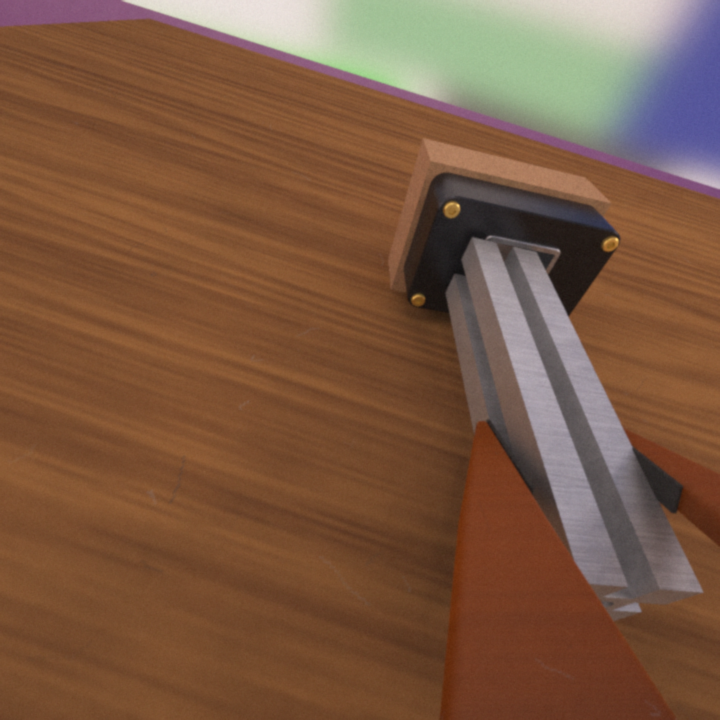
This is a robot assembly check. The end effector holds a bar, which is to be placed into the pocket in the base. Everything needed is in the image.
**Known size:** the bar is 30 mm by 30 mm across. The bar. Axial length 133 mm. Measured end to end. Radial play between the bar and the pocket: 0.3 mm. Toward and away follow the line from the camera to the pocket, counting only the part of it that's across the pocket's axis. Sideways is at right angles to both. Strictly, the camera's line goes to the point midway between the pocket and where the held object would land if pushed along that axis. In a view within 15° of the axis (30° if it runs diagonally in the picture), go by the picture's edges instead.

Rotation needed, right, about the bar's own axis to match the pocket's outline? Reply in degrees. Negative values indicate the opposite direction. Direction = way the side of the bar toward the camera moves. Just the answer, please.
-1
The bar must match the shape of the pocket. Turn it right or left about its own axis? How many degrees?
Left, 1°
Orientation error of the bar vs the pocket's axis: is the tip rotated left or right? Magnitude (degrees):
Right, 2°
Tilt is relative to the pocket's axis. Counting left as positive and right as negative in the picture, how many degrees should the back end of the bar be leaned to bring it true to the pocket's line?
-2°
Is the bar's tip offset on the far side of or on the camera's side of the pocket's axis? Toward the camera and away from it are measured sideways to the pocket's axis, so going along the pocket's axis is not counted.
Camera's side
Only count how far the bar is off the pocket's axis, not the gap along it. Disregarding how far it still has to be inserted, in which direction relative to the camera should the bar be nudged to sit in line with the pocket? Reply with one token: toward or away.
away
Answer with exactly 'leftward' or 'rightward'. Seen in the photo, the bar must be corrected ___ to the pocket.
rightward
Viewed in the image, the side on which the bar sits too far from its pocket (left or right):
Left
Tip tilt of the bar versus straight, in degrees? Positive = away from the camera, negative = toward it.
-2°
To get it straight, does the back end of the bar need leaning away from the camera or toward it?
Toward the camera
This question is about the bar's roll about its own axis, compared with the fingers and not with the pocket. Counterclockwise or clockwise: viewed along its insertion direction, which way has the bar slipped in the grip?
It has slipped clockwise in the grip.
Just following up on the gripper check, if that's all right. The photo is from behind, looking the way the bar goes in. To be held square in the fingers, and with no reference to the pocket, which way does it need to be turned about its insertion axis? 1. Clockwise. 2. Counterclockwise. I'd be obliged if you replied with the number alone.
2
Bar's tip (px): (489, 273)
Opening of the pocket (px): (507, 277)
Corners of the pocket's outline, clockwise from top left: (490, 241), (555, 254), (522, 309), (464, 298)
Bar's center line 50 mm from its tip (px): (515, 353)
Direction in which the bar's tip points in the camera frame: [0.00, -0.74, 0.67]
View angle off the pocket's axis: 37°
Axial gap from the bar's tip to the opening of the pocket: 1 mm
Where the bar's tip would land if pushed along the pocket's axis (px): (488, 272)
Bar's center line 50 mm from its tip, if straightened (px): (519, 347)
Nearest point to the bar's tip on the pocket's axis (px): (508, 278)
